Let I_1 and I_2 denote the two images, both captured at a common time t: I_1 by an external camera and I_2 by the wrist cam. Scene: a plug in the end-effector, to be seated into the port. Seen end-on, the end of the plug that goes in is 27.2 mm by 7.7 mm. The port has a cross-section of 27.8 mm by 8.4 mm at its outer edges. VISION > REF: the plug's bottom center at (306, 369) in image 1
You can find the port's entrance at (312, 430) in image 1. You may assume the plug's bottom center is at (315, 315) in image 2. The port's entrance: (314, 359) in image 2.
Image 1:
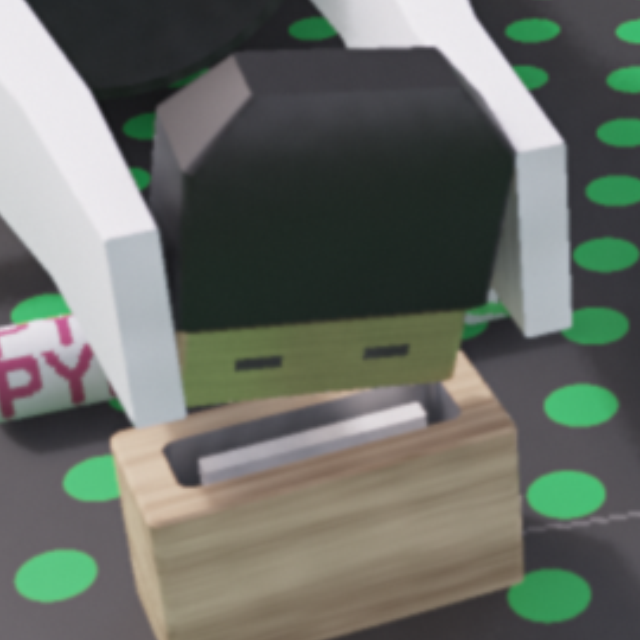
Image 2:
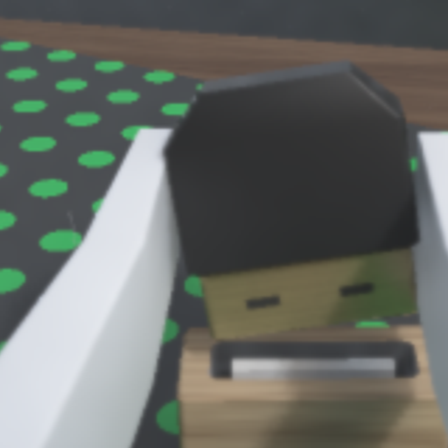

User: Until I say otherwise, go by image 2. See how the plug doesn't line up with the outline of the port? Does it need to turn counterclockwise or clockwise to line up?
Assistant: counterclockwise
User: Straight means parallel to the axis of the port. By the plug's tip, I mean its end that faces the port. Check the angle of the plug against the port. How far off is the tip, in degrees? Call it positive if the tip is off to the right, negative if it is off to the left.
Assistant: +10°
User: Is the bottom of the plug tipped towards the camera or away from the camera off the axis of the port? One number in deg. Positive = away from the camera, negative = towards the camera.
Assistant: -9
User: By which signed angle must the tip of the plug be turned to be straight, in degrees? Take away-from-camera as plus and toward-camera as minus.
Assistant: +9°
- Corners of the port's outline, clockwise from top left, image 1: (157, 444), (435, 372), (466, 416), (180, 491)
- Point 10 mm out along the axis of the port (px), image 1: (302, 340)
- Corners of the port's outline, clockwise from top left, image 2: (211, 342), (413, 340), (421, 378), (208, 379)
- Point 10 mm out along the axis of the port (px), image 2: (315, 296)
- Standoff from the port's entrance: 0.007 m
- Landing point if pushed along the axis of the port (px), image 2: (313, 358)
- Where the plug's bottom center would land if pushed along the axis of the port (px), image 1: (313, 431)
